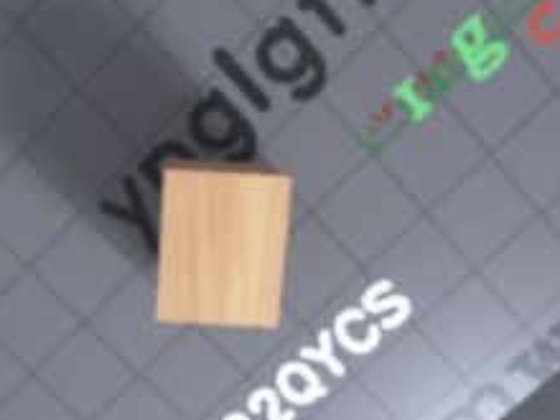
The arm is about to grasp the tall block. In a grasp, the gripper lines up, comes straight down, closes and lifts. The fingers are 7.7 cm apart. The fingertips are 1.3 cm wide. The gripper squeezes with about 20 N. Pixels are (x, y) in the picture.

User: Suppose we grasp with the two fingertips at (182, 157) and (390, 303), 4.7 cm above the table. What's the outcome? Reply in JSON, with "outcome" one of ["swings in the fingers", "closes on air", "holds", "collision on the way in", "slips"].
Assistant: {"outcome": "collision on the way in"}
